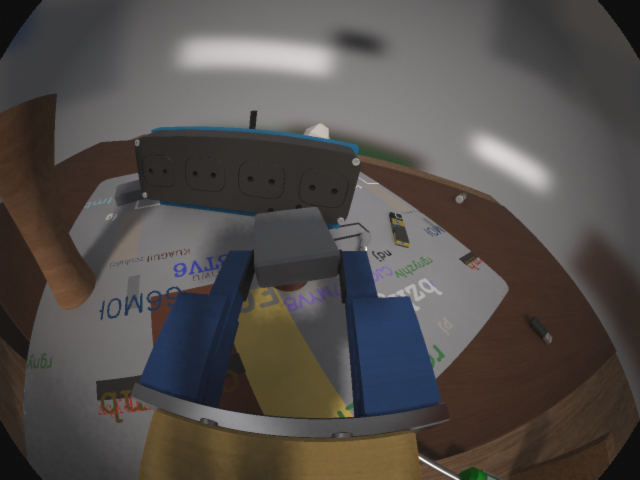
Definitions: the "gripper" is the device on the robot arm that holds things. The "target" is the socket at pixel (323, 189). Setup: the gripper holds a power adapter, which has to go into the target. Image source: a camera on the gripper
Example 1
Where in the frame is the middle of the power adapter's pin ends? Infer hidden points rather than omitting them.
(284, 208)
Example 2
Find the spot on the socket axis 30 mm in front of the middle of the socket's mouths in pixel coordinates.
(323, 205)
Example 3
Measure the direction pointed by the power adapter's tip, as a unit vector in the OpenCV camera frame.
[-0.23, -0.56, 0.79]
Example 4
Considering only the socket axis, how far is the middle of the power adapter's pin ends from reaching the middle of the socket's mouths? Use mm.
44.4 mm
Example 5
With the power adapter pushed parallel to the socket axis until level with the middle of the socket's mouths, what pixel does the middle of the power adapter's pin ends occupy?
(291, 184)
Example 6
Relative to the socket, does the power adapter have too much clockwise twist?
No.
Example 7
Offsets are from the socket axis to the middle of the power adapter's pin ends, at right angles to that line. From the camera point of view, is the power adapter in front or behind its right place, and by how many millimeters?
In front, 1.4 mm
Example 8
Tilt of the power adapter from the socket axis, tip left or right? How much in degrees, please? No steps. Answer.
left, 13°
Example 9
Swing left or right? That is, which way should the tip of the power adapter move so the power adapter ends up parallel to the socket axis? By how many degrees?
right, 13°
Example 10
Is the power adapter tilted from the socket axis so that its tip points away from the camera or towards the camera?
away
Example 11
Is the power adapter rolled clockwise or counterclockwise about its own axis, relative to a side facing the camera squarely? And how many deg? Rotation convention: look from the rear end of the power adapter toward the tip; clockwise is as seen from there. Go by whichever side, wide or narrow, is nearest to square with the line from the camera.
clockwise, 6°
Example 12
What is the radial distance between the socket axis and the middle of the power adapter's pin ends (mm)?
27.1 mm
